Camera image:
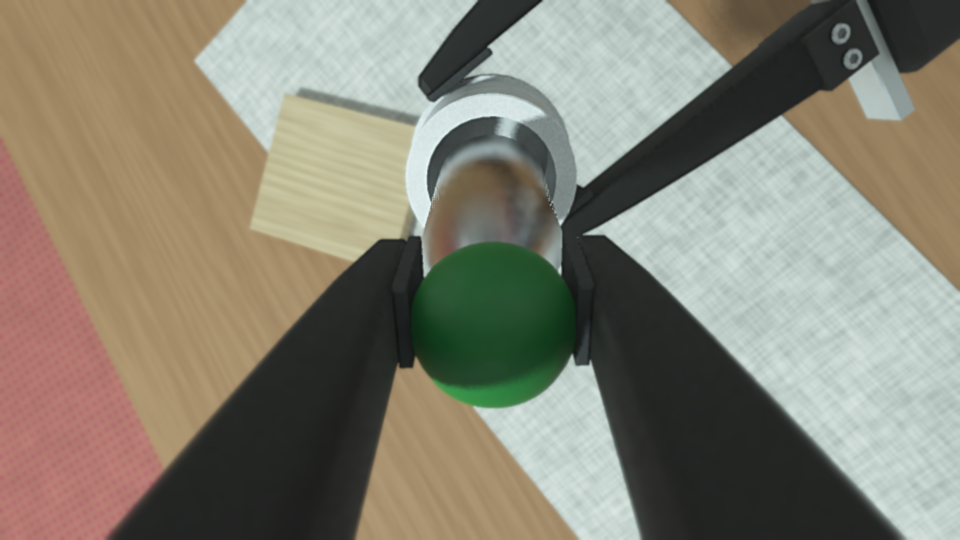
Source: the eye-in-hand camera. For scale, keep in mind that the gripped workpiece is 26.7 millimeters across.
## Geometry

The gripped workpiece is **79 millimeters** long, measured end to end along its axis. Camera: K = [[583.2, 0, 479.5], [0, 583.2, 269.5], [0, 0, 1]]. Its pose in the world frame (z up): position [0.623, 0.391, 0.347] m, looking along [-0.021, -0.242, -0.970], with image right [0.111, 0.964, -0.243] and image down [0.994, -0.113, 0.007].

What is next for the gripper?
It's lined up and straight, so push it straight in.
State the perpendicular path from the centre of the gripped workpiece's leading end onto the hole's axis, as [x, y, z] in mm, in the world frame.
[-1.2, 0.2, 0.5]
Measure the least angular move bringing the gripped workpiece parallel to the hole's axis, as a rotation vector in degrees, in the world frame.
[0, 0, 0]
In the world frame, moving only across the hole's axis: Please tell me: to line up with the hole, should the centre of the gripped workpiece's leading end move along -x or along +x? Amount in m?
0.001 m -x
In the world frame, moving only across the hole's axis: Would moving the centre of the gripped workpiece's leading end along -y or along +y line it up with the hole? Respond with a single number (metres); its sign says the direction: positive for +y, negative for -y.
0.000
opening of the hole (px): [491, 182]
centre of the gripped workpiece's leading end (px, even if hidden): [491, 187]
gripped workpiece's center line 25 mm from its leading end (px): [491, 222]
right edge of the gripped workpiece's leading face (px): [542, 186]
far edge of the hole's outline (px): [492, 242]
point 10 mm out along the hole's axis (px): [491, 194]
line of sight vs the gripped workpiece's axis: 17°
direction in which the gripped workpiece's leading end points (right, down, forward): [0.01, -0.42, 0.91]
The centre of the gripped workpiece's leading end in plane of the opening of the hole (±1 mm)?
yes
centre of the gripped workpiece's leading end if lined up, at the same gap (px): [491, 182]
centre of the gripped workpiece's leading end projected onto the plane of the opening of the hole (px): [491, 187]
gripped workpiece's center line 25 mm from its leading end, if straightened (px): [492, 222]
